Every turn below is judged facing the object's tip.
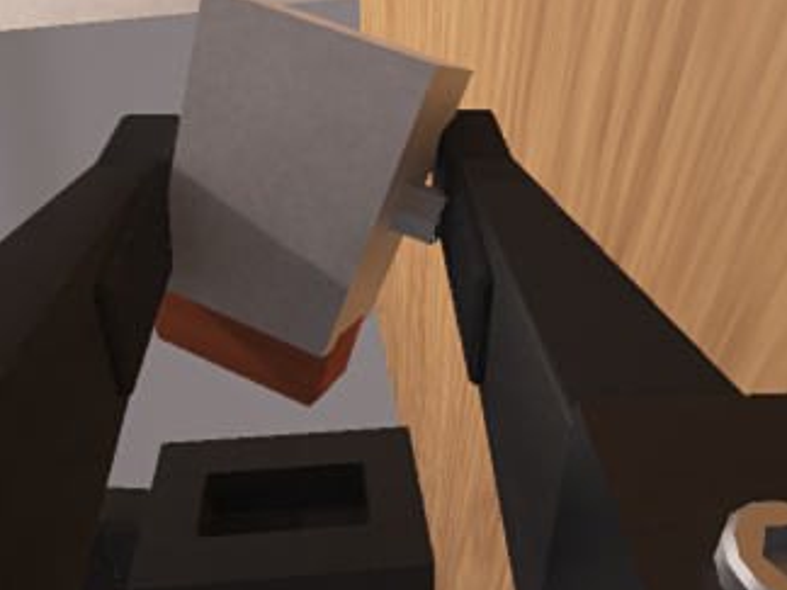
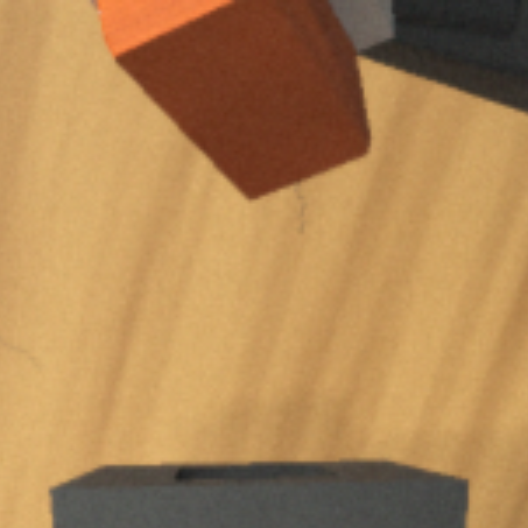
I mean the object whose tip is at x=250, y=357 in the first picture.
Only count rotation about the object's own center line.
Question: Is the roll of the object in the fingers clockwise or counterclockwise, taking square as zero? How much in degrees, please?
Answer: 20° counterclockwise
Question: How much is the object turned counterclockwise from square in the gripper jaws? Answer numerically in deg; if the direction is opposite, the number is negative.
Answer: 20
